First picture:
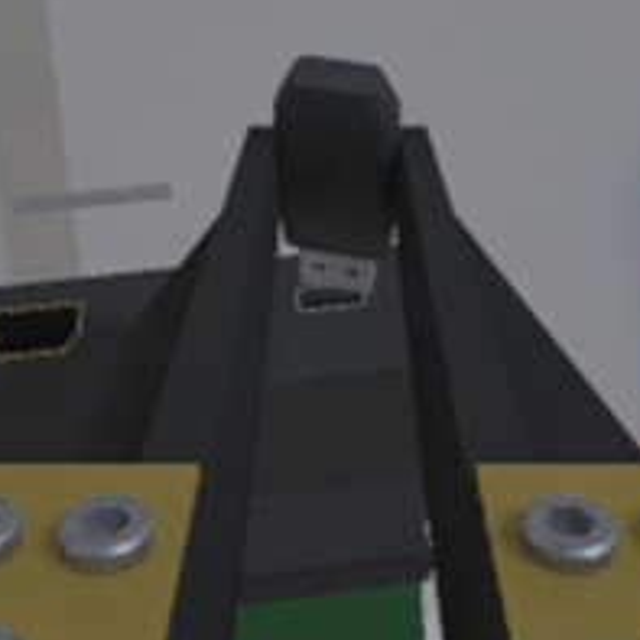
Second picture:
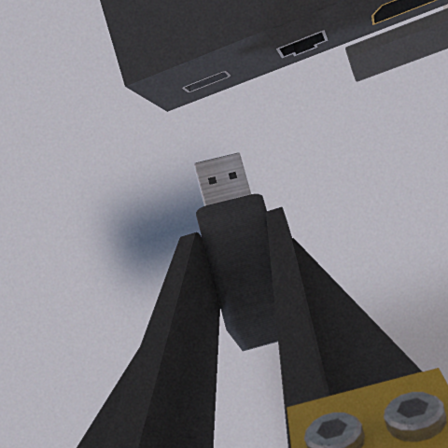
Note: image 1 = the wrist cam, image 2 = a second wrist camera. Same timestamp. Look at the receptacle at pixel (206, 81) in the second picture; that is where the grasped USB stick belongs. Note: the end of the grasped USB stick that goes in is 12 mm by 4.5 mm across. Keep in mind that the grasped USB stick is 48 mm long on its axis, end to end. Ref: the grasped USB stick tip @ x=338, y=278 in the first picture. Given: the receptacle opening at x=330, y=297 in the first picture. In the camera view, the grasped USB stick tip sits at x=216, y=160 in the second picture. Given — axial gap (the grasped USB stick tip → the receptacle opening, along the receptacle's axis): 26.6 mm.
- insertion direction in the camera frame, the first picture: [0.01, 0.72, 0.70]
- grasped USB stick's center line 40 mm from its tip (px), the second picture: x=258, y=310
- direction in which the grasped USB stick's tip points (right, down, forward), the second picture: [-0.26, -0.95, 0.19]
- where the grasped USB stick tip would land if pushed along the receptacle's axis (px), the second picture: x=187, y=63
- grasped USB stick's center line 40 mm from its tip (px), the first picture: x=337, y=117
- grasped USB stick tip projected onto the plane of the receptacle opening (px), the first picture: x=340, y=371
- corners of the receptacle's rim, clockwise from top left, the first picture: x=298, y=291, x=359, y=284, x=363, y=303, x=300, y=310
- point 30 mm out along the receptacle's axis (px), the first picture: x=327, y=189
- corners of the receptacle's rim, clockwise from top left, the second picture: x=184, y=87, x=224, y=71, x=228, y=76, x=189, y=91
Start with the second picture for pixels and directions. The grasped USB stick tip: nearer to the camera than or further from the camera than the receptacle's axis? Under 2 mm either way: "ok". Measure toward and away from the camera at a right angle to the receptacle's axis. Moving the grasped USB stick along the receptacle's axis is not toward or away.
nearer
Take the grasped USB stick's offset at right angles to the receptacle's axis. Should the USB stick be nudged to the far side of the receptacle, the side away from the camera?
Yes
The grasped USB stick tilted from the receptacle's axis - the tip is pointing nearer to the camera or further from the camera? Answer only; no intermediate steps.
further
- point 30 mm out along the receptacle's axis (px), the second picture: x=236, y=181
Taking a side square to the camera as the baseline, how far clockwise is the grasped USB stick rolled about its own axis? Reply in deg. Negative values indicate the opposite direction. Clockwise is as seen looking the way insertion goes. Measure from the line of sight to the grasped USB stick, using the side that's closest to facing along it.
5
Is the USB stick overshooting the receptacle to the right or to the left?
left
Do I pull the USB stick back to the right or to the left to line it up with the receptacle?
right
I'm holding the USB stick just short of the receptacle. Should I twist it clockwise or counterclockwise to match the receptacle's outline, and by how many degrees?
Counterclockwise, 19 degrees.
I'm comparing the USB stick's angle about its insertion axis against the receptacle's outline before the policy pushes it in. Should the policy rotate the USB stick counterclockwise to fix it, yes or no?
Yes.
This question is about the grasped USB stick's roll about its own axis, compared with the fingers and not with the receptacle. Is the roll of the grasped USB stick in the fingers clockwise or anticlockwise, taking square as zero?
clockwise
